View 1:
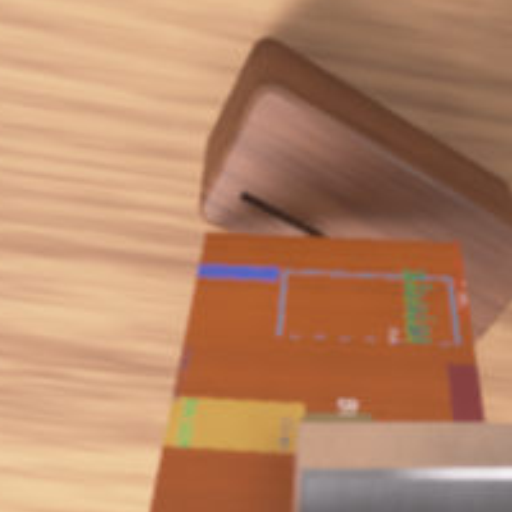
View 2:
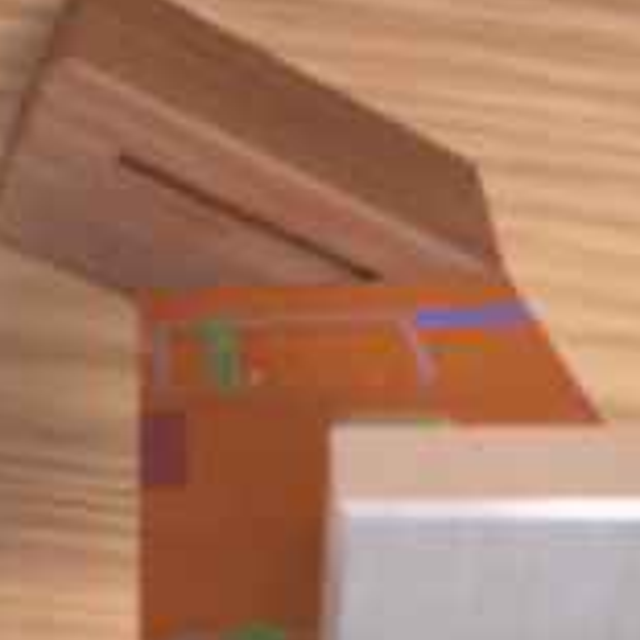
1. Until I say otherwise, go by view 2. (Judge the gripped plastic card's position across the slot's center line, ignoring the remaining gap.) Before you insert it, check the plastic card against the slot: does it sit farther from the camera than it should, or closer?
Farther
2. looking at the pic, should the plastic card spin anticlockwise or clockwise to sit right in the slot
clockwise
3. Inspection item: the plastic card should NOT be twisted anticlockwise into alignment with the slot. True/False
True
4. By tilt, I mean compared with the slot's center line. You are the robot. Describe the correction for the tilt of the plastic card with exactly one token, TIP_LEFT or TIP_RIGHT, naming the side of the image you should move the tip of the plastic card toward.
TIP_RIGHT
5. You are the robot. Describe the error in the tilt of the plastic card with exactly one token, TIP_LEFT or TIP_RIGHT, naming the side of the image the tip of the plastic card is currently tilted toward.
TIP_LEFT
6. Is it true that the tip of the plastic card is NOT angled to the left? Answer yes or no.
no
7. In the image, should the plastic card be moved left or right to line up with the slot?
Left
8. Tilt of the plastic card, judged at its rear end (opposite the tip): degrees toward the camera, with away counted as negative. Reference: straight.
9.2°
